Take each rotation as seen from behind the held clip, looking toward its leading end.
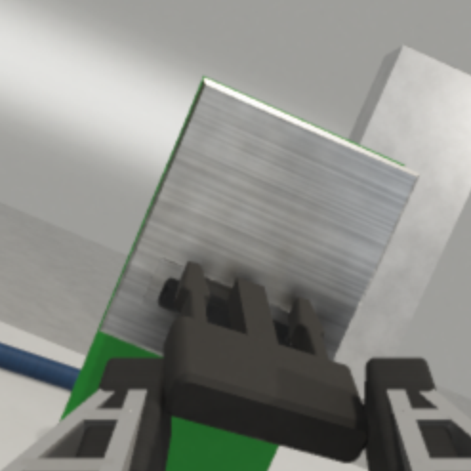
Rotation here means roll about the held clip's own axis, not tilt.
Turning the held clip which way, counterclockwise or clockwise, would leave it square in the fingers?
Counterclockwise
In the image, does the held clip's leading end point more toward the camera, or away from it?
Away
